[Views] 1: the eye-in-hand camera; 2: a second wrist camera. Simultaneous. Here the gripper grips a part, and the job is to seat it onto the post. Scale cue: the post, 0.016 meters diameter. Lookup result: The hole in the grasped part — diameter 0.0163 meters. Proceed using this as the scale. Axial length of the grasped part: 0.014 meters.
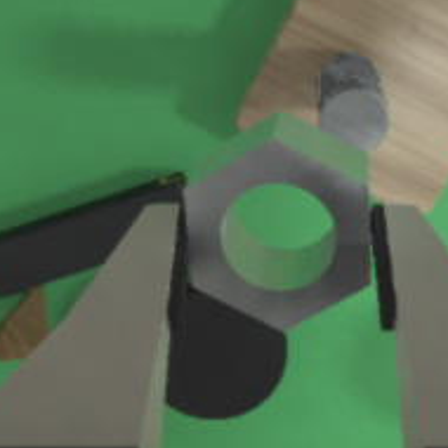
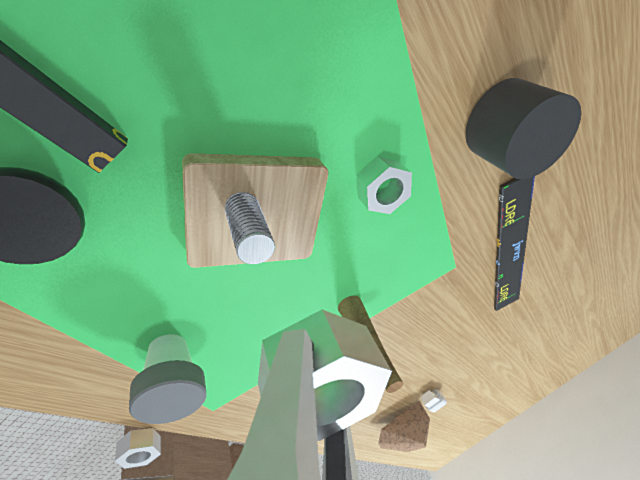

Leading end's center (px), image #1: (286, 200)
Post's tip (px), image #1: (354, 122)
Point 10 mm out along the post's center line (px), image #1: (356, 136)
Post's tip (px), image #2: (256, 249)
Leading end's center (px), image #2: (311, 353)
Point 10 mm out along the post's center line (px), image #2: (261, 265)
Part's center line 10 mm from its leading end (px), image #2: (325, 388)
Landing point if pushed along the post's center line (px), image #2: (258, 217)
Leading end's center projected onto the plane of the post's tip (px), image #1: (291, 92)
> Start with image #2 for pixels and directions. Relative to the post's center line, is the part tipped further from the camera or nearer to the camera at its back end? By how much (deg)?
Nearer, 3.5 degrees
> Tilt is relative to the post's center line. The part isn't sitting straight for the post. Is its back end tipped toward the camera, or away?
Toward
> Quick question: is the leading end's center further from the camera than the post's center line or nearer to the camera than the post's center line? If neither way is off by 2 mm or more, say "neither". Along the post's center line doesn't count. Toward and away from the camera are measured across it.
Nearer
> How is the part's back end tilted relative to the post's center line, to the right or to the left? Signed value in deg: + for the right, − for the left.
-1.0
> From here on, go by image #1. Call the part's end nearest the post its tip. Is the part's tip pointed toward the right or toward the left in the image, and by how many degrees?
Toward the right, 3.6°
